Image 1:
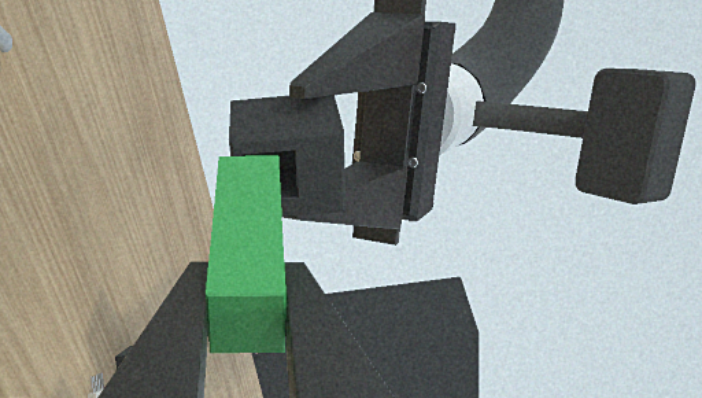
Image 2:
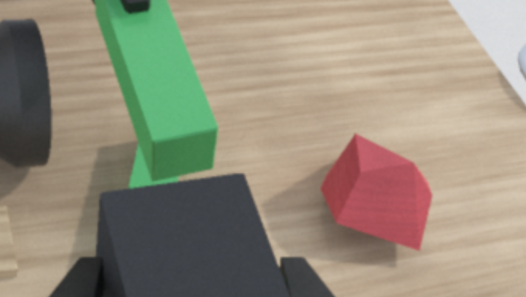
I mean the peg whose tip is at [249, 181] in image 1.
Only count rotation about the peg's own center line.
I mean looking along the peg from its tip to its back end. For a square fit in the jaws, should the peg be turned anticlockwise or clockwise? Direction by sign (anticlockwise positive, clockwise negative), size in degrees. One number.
1
